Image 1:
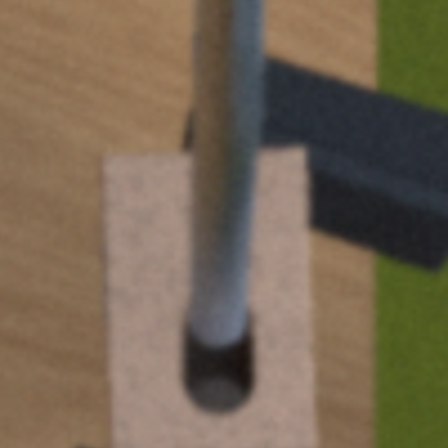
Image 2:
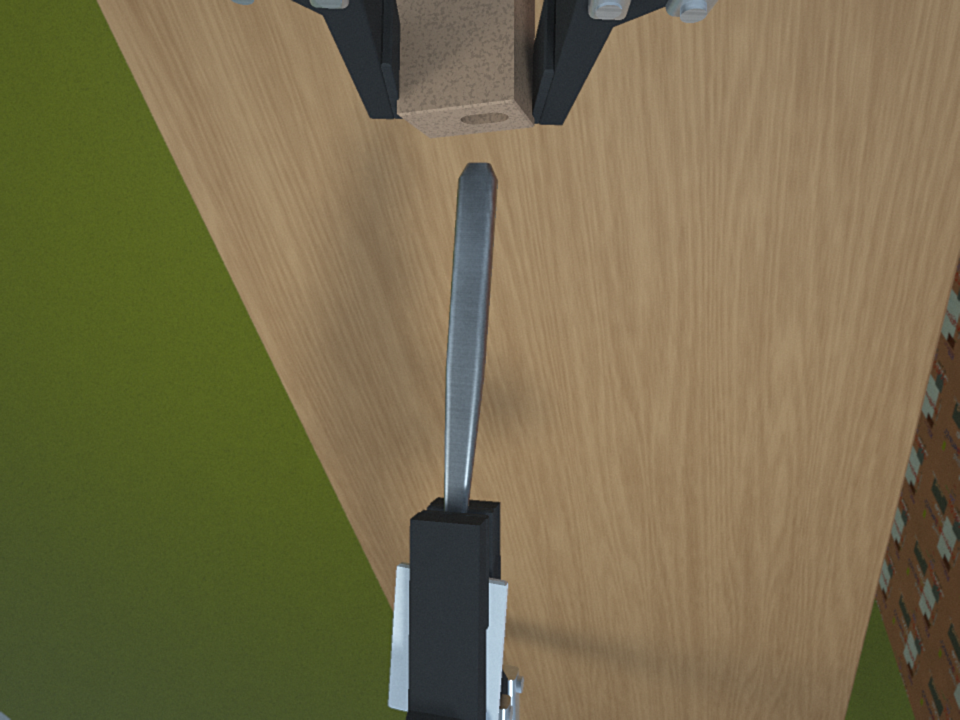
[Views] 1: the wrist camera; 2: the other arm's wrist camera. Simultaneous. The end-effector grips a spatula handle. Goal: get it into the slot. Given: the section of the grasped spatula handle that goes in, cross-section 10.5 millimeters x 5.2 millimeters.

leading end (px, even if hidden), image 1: (217, 305)
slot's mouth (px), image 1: (217, 352)
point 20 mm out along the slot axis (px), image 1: (218, 294)
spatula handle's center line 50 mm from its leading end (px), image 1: (227, 78)
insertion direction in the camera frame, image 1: [-0.02, 0.04, 1.00]
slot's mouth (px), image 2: (484, 118)
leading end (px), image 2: (479, 164)
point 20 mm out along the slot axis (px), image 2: (484, 199)
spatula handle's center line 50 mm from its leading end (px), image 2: (465, 360)
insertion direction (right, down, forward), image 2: [0.00, -1.00, -0.05]
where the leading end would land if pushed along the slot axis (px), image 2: (479, 119)
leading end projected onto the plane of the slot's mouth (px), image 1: (217, 337)

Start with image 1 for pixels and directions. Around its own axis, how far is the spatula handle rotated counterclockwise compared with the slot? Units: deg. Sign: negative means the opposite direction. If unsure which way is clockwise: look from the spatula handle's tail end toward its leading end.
-3

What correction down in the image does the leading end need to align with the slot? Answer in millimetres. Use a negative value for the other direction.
+1.5

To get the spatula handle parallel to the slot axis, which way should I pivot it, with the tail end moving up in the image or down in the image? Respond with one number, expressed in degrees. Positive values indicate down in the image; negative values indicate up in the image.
+4

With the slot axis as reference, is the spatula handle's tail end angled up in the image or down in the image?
up

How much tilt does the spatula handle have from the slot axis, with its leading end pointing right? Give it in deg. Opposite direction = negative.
-1
